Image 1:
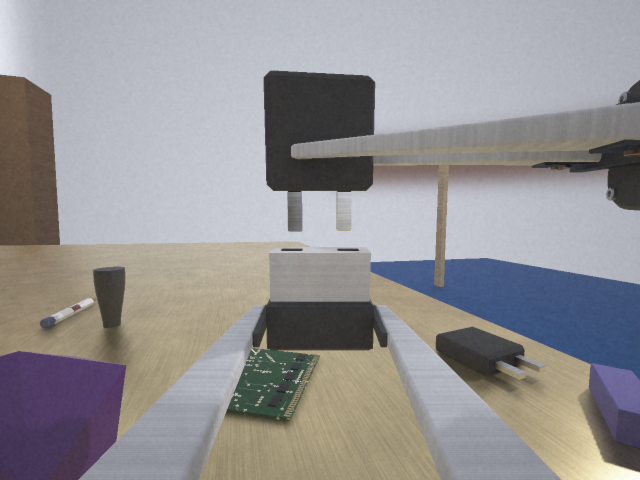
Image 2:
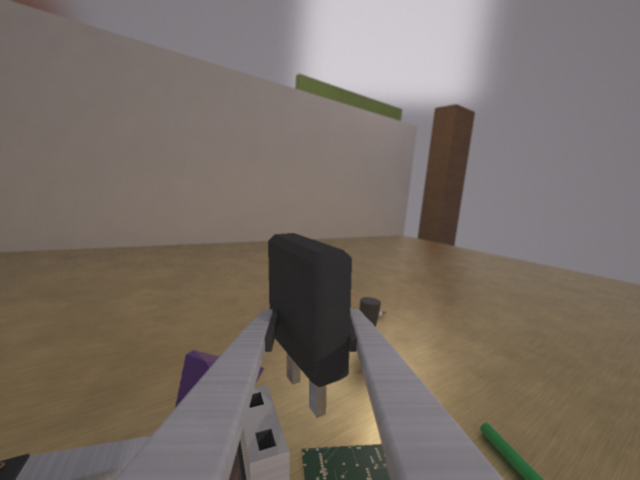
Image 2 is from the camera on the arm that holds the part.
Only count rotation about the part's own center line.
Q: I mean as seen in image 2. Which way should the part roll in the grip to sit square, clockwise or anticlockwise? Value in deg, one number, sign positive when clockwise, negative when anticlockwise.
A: 28
